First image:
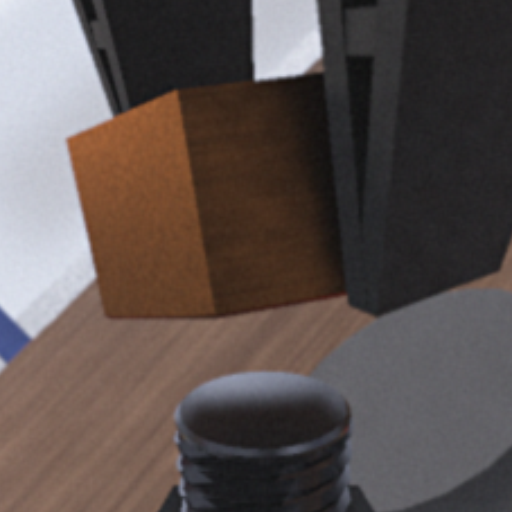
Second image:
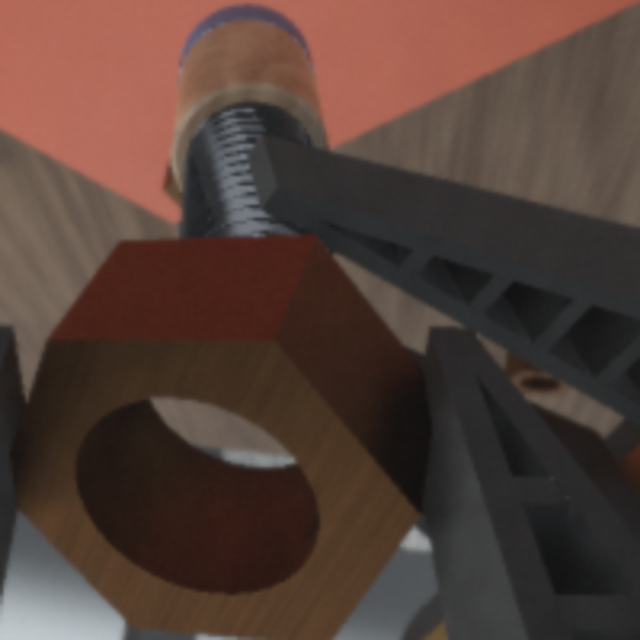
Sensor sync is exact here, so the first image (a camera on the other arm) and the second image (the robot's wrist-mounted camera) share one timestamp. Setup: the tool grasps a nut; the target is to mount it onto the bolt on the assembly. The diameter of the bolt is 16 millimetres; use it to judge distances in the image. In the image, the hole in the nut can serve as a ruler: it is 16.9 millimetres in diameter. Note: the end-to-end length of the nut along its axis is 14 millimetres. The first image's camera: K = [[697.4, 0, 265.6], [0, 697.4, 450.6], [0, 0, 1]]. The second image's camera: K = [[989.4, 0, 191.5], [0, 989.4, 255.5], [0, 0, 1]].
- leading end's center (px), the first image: [282, 289]
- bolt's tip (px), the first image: [263, 406]
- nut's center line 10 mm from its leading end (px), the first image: [264, 161]
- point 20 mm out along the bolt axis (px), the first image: [257, 160]
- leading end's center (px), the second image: [243, 381]
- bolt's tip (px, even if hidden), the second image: [260, 344]
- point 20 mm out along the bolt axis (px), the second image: [269, 511]
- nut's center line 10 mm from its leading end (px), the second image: [208, 466]
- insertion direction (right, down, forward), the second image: [0.03, -0.51, 0.86]
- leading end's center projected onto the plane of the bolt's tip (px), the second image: [241, 314]
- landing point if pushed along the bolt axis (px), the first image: [282, 390]
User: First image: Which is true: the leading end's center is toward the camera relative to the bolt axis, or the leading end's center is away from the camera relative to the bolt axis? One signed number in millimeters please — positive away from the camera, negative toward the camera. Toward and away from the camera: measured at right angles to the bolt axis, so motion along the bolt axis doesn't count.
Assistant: +3
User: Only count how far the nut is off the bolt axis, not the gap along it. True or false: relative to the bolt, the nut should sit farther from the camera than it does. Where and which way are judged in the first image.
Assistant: False
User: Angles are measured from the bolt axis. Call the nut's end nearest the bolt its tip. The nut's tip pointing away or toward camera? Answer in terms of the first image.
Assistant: toward
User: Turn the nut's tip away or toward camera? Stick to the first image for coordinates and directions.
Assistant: away
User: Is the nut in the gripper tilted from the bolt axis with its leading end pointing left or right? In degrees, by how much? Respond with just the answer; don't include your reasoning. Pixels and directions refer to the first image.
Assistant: right, 8°
